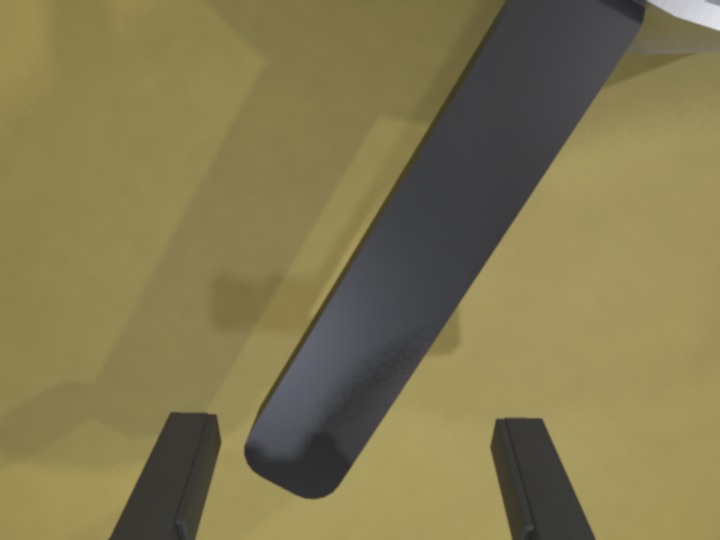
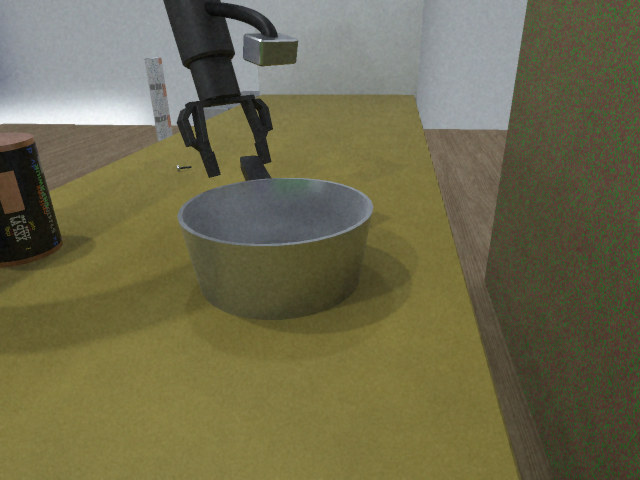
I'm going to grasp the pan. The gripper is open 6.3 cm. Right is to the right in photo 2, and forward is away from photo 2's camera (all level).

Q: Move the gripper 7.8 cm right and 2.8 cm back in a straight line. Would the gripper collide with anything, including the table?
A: Yes
